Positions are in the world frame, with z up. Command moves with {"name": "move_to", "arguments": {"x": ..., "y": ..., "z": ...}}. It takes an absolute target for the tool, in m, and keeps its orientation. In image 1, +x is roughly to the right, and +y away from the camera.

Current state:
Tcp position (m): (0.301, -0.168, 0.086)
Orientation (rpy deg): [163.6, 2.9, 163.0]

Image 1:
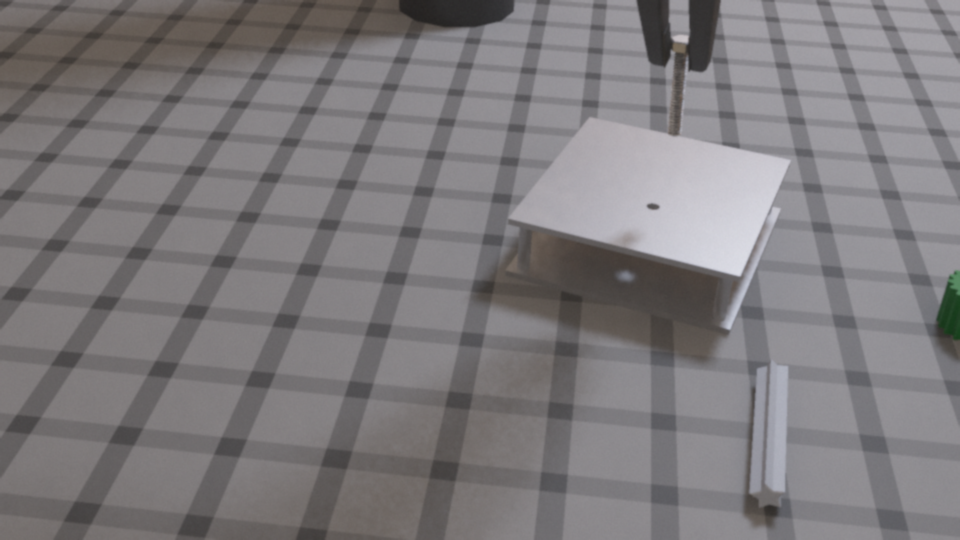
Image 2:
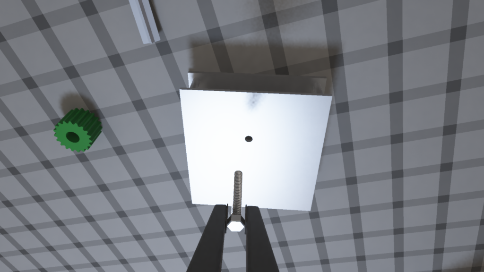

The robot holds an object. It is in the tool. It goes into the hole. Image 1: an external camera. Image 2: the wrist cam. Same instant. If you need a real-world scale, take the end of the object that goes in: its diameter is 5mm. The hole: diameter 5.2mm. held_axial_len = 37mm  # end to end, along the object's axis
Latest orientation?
[163.6, 2.9, 163.0]
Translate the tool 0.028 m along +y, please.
{"name": "move_to", "arguments": {"x": 0.301, "y": -0.140, "z": 0.086}}
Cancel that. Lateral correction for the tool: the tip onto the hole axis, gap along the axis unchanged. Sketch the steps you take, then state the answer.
Now at (0.301, -0.168, 0.086)
Move by (-0.004, 0.000, 0.000)
x: 0.301 - 0.004 = 0.297
y: -0.168 + 0.000 = -0.168
z: 0.086 + 0.000 = 0.086
=> {"name": "move_to", "arguments": {"x": 0.297, "y": -0.168, "z": 0.086}}
